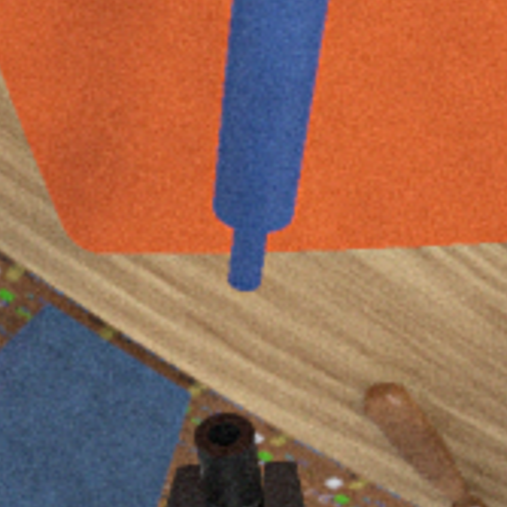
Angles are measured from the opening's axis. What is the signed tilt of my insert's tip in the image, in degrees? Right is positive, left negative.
-11°
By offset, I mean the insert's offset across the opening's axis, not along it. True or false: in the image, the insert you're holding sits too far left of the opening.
False
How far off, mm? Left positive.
-5.1 mm
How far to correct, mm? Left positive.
5.1 mm
